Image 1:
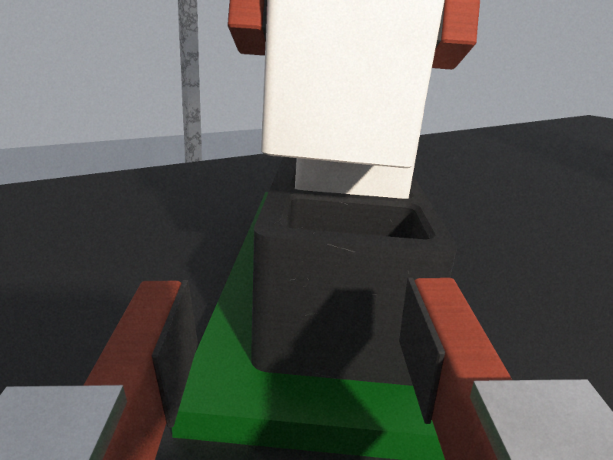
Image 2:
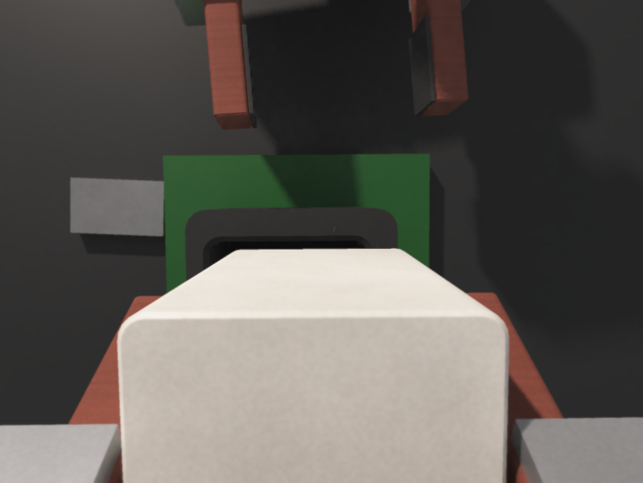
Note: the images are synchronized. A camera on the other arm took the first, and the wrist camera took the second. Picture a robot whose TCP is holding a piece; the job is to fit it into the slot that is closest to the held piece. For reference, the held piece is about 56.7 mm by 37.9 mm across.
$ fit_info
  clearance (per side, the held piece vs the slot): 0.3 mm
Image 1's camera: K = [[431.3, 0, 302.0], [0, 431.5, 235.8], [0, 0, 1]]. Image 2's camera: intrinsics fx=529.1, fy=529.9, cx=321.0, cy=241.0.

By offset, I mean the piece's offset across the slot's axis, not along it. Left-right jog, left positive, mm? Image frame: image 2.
11 mm

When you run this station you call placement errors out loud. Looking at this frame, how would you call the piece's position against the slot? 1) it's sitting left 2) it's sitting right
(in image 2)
2

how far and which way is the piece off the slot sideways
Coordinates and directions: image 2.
11 mm right
